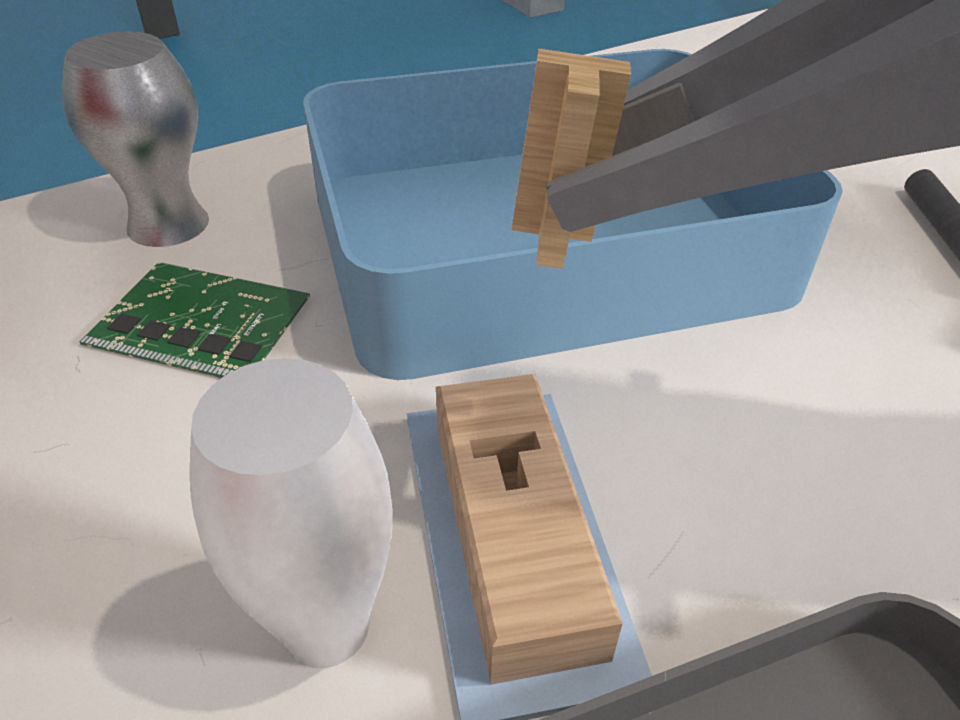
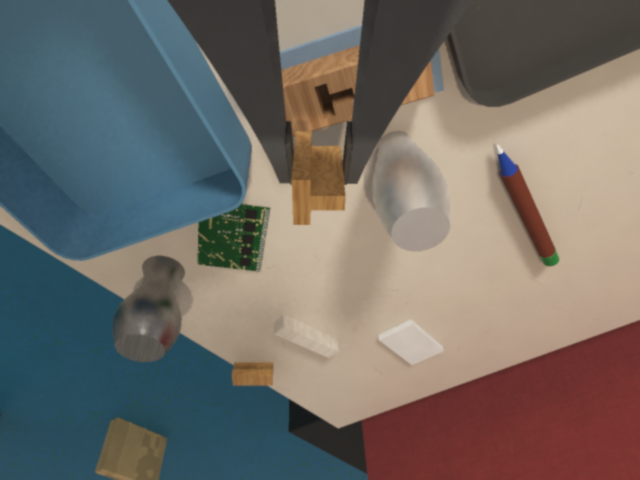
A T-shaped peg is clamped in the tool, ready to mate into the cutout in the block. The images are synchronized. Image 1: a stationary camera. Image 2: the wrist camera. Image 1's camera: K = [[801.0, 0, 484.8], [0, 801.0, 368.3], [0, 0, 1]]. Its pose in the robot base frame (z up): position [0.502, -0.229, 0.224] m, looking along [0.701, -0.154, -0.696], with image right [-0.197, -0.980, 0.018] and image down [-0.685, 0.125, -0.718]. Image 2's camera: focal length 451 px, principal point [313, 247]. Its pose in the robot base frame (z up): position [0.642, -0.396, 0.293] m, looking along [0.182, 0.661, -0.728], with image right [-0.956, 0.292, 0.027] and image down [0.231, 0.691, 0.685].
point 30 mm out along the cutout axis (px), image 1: [513, 395]
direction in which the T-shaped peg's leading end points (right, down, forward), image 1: [-0.11, 0.73, 0.68]
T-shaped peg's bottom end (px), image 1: [551, 243]
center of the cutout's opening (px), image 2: [336, 98]
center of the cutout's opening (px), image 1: [509, 461]
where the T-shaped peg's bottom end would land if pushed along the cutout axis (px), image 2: [314, 87]
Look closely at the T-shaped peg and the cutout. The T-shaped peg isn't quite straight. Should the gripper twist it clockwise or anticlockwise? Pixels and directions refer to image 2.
anticlockwise
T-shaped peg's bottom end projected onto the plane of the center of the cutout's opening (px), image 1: [534, 430]
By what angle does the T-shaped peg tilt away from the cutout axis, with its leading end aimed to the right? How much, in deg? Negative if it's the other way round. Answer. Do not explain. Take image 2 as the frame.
1
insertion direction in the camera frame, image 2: [-0.03, -0.69, 0.73]
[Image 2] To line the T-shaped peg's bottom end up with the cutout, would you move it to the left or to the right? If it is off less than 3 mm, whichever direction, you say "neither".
right
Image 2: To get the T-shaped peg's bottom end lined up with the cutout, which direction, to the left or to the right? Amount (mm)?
13 mm right
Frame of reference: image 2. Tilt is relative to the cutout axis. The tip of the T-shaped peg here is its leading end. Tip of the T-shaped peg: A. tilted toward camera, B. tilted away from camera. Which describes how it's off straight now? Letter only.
B
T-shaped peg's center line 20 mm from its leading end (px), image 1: [564, 175]
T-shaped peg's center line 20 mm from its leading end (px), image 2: [318, 172]
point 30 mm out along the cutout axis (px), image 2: [339, 121]
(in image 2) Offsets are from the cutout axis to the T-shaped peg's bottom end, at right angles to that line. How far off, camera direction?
8 mm too close to the camera.
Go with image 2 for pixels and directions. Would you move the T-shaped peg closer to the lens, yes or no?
No
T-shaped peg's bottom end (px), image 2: [318, 152]
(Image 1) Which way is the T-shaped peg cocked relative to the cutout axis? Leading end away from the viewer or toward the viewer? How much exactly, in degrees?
2° toward
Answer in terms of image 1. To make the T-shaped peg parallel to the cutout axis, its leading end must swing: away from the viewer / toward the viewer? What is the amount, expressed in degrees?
2° away
